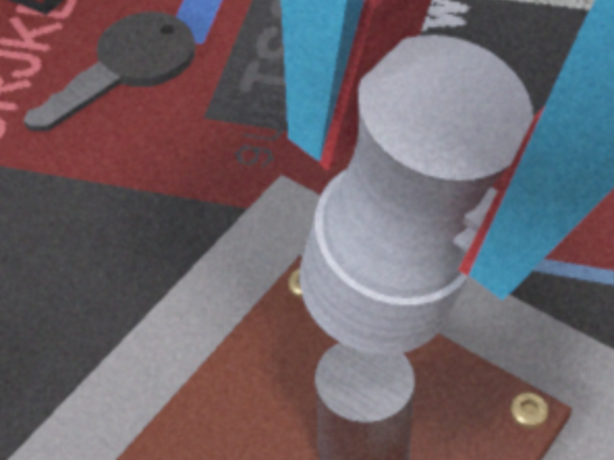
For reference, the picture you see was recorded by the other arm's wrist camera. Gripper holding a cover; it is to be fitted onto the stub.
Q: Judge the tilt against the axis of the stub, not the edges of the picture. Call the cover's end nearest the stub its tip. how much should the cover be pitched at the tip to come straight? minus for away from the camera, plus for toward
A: +9°

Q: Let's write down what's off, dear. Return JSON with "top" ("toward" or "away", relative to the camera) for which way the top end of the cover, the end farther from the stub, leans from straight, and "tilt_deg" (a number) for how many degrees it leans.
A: {"top": "toward", "tilt_deg": 9}

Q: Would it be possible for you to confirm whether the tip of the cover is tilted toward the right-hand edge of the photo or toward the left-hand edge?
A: It is tilted toward the left-hand edge.

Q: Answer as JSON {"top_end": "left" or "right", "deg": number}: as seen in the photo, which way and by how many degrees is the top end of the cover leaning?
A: {"top_end": "right", "deg": 10}

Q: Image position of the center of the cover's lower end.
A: [376, 283]

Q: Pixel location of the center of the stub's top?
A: [364, 378]

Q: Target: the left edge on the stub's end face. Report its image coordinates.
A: [315, 376]

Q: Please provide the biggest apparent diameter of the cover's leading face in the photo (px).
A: 156 px

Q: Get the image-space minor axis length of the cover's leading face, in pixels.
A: 134 px

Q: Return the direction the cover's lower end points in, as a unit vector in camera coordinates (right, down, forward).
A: [-0.09, 0.59, 0.80]

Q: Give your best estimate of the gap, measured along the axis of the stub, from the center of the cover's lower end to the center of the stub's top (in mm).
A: 25.1 mm

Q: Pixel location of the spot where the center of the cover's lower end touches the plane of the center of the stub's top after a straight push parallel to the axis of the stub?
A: [375, 380]
